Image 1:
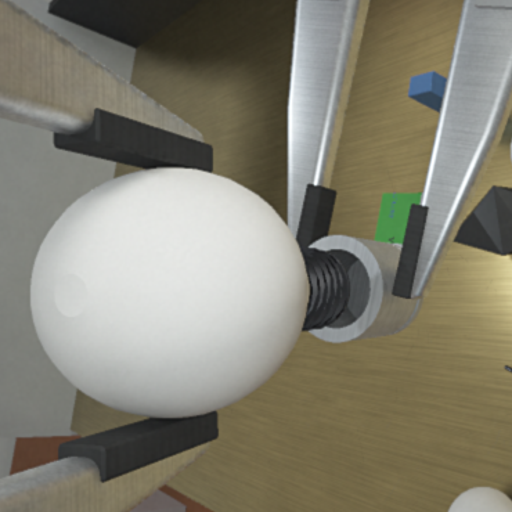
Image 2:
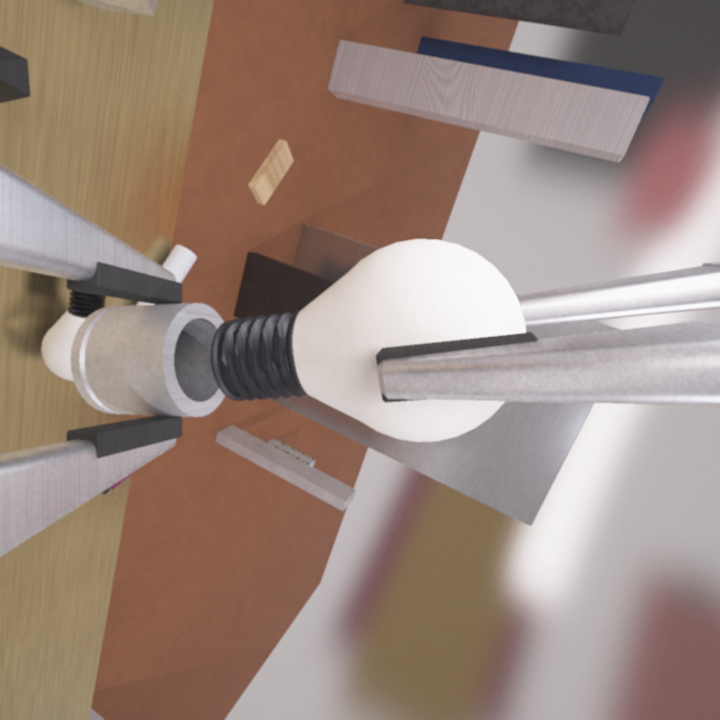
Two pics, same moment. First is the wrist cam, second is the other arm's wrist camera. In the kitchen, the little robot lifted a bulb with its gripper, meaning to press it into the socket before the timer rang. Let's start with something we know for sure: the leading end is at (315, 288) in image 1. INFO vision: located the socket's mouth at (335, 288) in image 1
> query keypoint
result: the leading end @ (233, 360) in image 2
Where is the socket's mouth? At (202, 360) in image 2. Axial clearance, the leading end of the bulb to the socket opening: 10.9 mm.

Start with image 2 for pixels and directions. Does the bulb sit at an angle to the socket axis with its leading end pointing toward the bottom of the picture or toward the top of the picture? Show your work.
Leading end at (233, 360)
50 mm back along its center line: (390, 344)
If it were straight, that would be at (391, 360)
The difference has a component of 16.4 px toward the top of the picture
At about 3.55 px/mm, that's 16.4 / 3.55 = 4.6 mm
Its rear end leans asin(4.6 / 50) = 5° that way, so its leading end points toward the bottom of the picture
Final answer: Down
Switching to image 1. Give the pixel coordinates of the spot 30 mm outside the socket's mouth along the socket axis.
(277, 287)
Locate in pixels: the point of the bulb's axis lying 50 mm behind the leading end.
(207, 291)
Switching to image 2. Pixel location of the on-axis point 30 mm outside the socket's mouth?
(289, 360)
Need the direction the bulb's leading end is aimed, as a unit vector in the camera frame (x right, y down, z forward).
[-0.96, 0.09, 0.25]
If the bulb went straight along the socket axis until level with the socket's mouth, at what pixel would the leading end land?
(202, 360)
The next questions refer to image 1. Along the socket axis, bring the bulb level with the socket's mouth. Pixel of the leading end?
(334, 288)
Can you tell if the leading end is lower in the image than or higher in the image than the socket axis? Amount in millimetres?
Lower, 0.1 mm
